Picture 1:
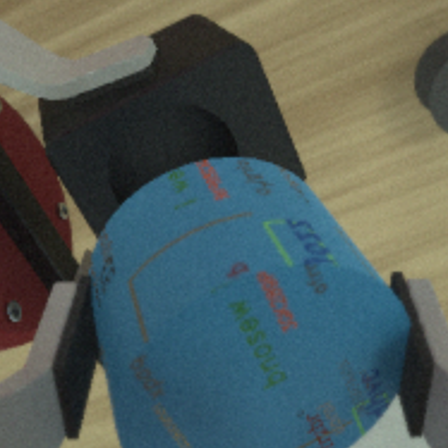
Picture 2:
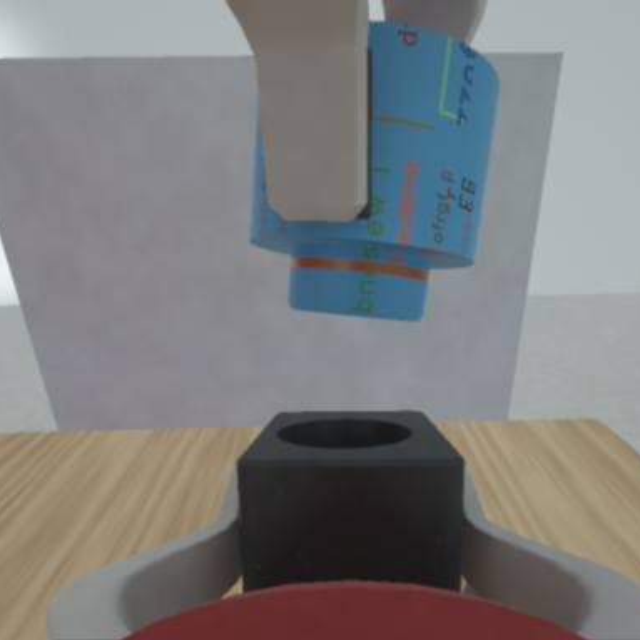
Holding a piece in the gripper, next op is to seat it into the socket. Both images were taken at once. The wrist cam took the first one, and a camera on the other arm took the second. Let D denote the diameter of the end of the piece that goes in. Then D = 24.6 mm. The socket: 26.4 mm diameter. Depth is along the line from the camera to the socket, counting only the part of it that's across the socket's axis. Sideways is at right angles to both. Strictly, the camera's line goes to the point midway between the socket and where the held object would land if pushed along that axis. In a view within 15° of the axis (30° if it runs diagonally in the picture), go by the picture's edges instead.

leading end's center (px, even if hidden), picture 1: [197, 231]
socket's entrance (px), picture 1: [175, 167]
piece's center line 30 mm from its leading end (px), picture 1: [254, 353]
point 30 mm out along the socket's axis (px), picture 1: [217, 235]
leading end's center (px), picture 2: [354, 315]
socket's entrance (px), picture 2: [344, 431]
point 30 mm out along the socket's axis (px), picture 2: [342, 272]
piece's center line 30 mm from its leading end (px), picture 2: [373, 135]
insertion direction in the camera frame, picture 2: [0.01, 0.99, 0.15]
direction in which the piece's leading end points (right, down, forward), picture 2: [-0.10, 0.98, 0.20]
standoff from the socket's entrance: 22.2 mm
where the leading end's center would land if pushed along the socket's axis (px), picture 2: [355, 434]
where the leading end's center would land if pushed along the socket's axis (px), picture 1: [169, 182]
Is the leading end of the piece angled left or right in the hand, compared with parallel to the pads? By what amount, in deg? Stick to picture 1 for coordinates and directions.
left, 17°
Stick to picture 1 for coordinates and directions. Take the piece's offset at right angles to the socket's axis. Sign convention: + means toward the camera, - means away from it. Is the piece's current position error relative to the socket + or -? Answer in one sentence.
The error is -.
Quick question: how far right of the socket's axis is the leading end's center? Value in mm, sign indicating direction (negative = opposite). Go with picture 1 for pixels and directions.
-2.5
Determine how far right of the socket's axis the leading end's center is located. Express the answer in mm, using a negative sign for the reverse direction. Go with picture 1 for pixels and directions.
-2.5
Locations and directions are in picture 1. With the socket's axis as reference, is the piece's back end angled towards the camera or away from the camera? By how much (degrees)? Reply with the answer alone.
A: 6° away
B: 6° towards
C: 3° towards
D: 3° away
A
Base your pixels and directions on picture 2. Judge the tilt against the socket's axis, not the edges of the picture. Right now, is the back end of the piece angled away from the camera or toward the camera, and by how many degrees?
Toward the camera, 3 degrees
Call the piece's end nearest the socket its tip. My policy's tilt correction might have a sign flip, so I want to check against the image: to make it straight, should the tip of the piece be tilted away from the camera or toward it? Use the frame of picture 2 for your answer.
The tip should be tilted toward the camera.
